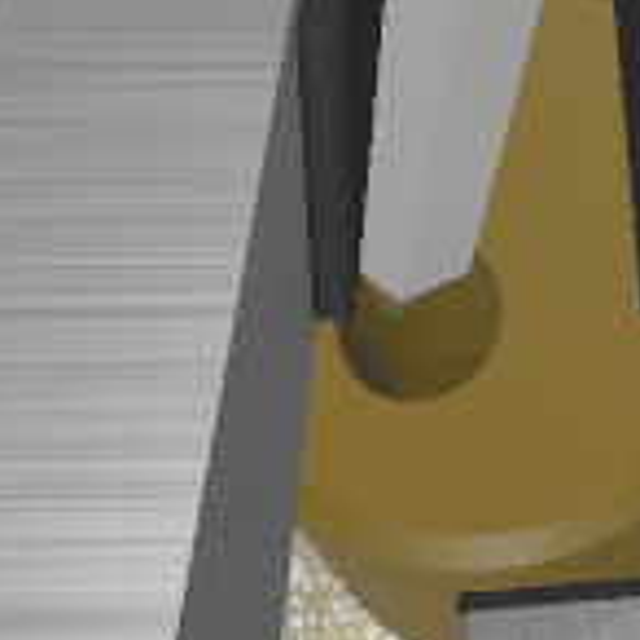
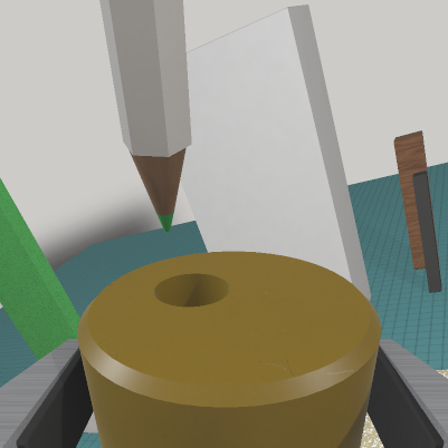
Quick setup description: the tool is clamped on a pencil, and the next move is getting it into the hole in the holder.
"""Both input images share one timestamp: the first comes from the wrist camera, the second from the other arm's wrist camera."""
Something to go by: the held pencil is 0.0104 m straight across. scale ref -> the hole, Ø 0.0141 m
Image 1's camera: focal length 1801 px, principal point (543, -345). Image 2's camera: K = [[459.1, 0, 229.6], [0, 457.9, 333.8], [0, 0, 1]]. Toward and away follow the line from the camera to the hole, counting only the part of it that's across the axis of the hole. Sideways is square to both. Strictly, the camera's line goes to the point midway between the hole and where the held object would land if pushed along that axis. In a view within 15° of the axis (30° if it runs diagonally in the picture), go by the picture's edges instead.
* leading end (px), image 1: (393, 309)
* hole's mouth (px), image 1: (418, 314)
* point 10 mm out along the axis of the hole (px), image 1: (397, 268)
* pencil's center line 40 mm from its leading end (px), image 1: (442, 59)
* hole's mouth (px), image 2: (192, 289)
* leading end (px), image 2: (167, 230)
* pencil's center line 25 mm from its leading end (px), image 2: (148, 68)
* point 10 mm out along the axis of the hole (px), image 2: (188, 237)
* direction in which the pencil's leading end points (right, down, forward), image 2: [0.00, 0.70, 0.71]
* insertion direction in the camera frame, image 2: [0.01, 0.85, 0.52]
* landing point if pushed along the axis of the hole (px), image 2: (172, 289)
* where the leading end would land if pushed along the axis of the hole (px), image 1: (417, 358)
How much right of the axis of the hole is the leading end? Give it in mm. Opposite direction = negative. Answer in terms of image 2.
-3.6
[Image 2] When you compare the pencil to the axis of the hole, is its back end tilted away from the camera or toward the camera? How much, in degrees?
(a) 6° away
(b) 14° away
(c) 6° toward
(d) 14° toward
d
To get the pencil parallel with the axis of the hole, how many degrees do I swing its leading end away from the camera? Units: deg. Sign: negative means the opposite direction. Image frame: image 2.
-14
